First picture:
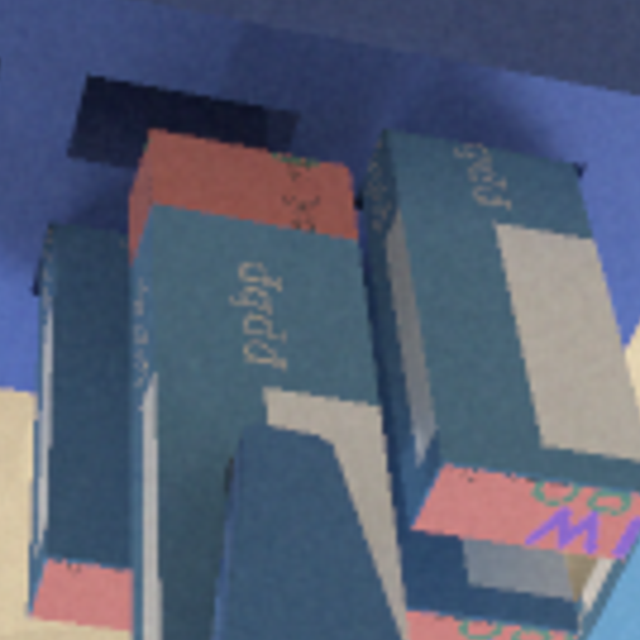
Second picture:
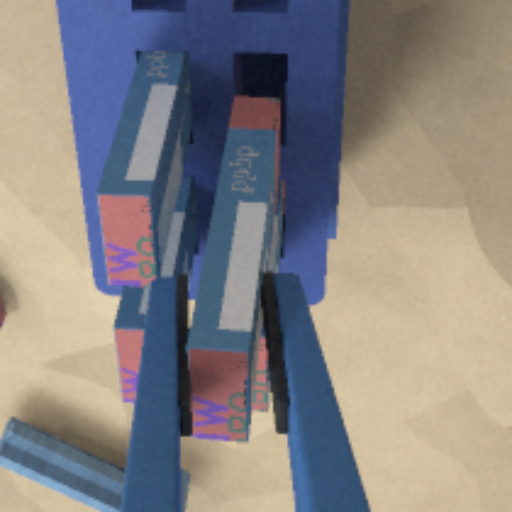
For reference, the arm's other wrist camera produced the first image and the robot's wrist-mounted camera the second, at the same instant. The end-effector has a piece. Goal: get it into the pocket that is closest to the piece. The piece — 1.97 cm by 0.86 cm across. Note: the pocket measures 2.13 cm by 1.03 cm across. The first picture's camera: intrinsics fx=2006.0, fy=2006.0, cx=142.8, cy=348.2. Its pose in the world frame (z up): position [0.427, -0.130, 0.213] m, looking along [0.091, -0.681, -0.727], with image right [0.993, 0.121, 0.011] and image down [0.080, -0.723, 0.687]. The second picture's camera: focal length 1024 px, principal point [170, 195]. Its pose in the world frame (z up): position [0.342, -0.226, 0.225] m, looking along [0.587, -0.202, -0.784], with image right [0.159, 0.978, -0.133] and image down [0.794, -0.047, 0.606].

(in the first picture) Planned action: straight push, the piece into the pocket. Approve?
No. Shift the piece 5 mm left and 2 mm towards the camera. Then push it straight in.

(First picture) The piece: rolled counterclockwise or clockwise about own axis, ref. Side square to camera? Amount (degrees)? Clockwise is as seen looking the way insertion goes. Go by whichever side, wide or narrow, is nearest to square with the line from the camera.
Clockwise, 19°
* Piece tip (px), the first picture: [238, 180]
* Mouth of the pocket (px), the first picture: [182, 135]
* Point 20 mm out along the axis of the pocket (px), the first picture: [188, 269]
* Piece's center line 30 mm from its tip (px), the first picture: [253, 402]
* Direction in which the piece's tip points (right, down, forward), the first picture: [-0.01, -0.70, 0.71]
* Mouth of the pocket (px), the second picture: [260, 100]
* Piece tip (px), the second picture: [257, 139]
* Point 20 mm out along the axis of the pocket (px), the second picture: [252, 160]
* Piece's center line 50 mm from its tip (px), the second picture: [230, 320]
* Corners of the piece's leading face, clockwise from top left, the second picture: [234, 95], [280, 97], [278, 181], [235, 179]
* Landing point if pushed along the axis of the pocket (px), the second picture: [259, 124]
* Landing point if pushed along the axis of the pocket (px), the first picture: [236, 147]

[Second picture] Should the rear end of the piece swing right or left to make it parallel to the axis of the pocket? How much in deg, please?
Right, 1°
